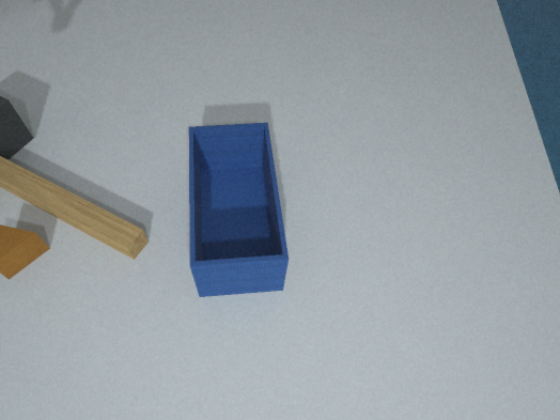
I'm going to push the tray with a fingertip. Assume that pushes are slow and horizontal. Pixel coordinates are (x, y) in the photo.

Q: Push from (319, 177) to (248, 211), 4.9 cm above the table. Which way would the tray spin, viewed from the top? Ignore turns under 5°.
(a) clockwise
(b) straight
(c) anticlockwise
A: a
